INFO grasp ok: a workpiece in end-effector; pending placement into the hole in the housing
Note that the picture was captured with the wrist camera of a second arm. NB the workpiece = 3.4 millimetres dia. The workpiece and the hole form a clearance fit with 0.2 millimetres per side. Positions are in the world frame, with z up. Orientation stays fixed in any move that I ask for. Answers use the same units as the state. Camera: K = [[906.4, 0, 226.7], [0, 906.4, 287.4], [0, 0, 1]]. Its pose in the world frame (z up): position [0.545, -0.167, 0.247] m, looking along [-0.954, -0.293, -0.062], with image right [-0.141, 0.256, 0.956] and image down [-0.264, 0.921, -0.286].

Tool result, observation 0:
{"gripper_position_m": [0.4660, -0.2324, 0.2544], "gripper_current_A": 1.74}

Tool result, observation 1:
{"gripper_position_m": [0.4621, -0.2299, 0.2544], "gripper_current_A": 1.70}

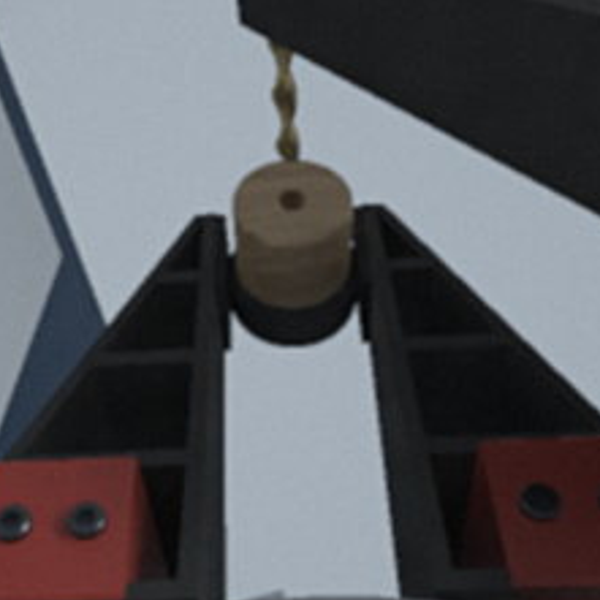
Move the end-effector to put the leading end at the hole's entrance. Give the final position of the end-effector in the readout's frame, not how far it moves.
[0.4520, -0.2278, 0.2536]
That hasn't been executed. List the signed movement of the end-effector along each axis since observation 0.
[-0.0039, 0.0025, 0.0000]
